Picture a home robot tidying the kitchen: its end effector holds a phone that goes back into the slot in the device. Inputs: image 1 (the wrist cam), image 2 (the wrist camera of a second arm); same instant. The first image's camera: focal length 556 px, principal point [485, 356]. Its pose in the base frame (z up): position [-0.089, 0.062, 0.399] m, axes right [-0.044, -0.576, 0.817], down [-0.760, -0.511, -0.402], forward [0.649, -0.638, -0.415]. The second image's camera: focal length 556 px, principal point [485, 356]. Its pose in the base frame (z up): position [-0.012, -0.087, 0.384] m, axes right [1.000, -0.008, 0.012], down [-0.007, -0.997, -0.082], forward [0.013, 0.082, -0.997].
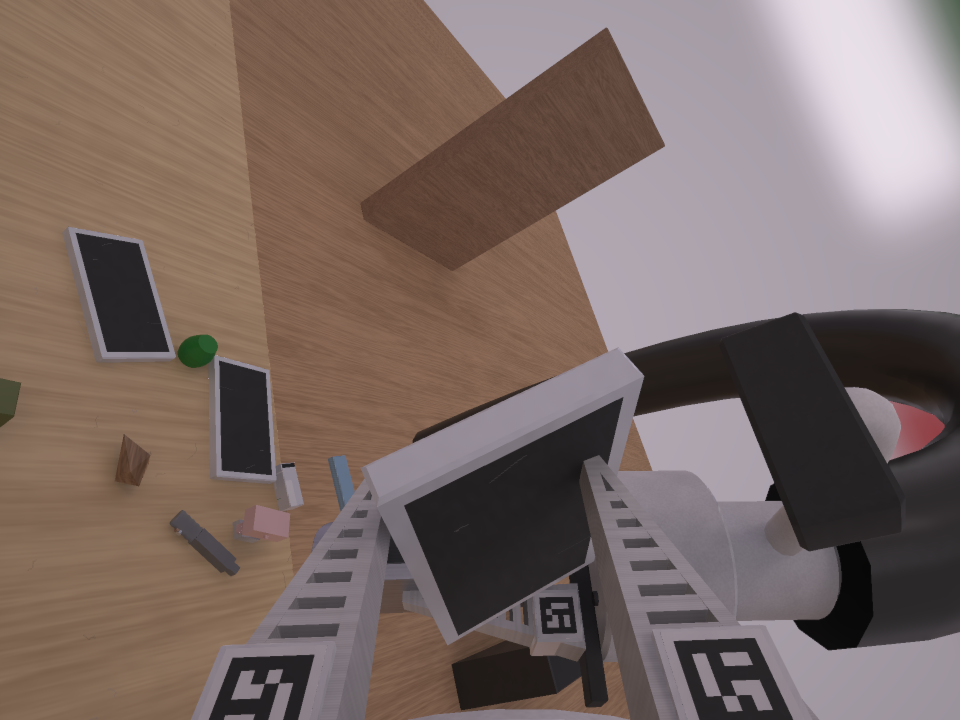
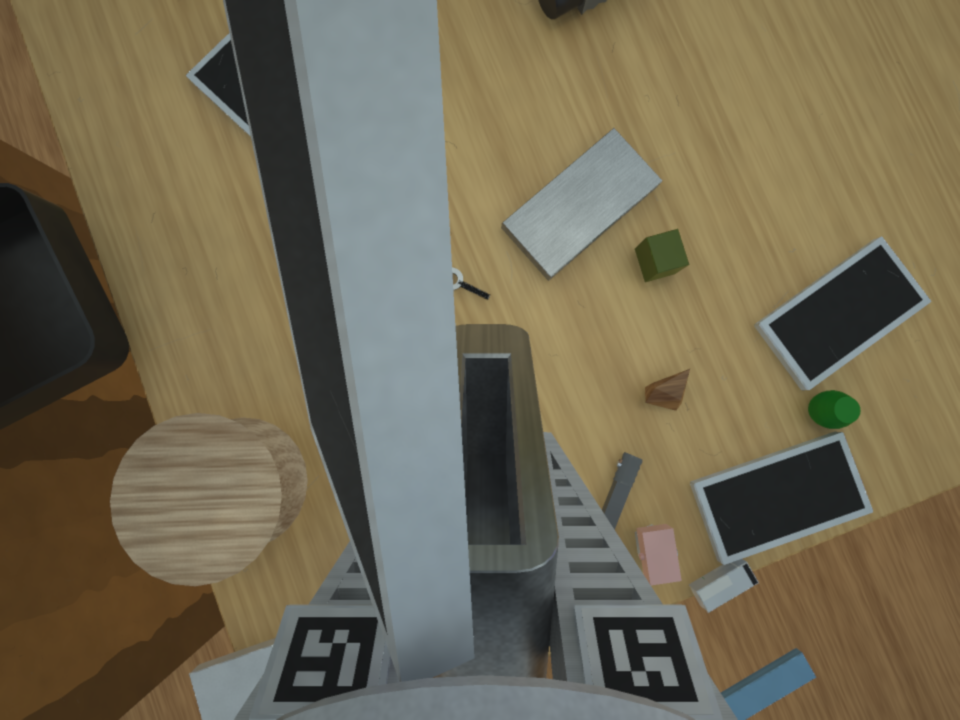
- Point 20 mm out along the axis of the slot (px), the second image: [487, 336]
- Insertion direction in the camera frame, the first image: [0.02, 0.65, 0.76]
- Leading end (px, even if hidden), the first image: [517, 590]
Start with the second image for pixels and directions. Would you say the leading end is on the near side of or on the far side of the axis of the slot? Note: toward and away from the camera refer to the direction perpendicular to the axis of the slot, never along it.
Near side
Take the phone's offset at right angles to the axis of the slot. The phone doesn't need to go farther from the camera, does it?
Yes, it does.
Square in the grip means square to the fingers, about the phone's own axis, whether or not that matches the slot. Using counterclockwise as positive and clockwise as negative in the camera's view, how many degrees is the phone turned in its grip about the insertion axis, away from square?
+26°
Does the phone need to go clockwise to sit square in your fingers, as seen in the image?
Yes
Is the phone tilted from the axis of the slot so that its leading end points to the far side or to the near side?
Near side
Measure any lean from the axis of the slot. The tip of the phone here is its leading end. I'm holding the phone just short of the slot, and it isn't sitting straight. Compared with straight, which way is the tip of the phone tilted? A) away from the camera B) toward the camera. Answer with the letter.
B
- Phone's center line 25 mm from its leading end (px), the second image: [350, 377]
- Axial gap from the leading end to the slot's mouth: 2.3 mm
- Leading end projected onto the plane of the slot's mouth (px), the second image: [374, 531]
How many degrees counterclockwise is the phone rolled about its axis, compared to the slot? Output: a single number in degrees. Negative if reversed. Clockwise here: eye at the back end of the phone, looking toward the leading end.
26
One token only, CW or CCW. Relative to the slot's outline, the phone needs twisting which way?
CW
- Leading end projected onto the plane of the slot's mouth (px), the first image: [517, 593]
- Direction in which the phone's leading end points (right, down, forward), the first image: [0.06, 0.63, 0.78]
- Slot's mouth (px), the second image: [486, 426]
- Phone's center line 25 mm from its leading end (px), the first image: [516, 566]
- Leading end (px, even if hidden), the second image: [373, 520]
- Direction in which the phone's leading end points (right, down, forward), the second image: [0.03, 0.89, 0.45]
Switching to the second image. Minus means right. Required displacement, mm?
-20.3 mm
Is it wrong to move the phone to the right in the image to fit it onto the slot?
No
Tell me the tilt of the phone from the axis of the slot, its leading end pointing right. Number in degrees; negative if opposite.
1
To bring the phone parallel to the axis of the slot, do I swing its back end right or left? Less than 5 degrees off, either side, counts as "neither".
neither
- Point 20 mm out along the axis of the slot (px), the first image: [434, 522]
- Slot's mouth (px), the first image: [439, 546]
